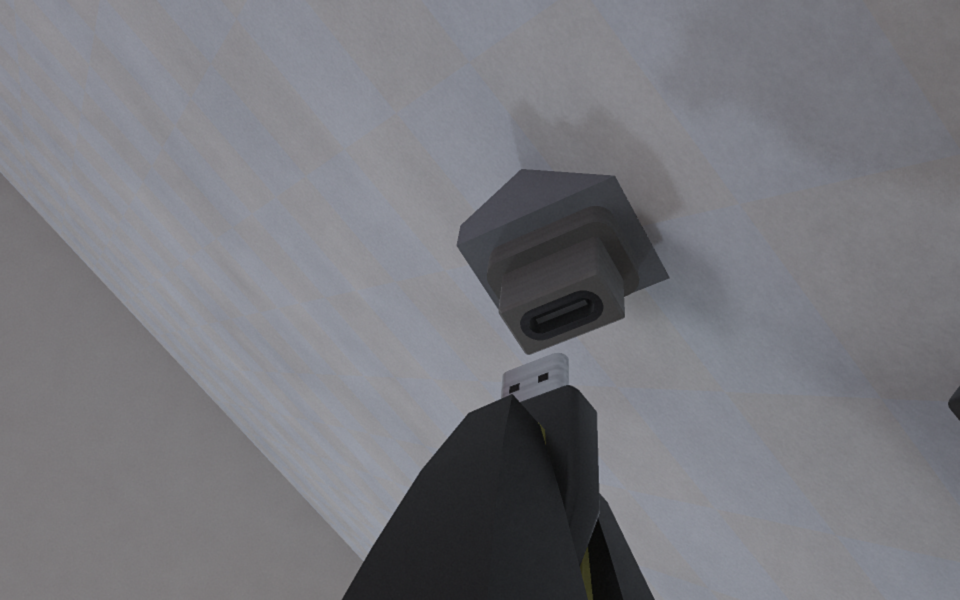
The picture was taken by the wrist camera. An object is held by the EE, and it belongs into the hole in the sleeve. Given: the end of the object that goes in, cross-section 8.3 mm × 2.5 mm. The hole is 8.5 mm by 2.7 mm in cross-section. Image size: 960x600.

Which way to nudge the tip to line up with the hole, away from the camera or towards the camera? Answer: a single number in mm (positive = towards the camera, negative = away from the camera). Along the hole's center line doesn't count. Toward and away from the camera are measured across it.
-0.1

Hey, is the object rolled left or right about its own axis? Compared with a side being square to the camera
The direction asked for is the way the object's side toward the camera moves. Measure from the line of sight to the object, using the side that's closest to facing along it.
Left

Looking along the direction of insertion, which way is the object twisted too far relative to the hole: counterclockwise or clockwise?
counterclockwise

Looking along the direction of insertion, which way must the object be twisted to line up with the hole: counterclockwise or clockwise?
clockwise

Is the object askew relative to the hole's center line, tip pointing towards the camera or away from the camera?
Towards

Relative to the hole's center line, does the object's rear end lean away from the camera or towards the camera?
Away

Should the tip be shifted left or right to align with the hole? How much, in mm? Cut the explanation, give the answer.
2.7 mm right

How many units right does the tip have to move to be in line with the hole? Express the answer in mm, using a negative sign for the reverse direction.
2.7

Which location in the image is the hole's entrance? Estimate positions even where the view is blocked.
[561, 315]

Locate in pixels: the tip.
[535, 367]

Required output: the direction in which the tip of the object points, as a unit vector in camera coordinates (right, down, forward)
[0.06, -0.69, 0.73]

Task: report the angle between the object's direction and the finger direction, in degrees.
4

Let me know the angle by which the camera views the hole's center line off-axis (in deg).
36

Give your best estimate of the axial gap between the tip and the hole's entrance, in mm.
10.4

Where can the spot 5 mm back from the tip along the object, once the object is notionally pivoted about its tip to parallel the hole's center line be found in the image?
[533, 396]

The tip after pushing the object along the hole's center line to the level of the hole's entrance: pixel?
[538, 313]
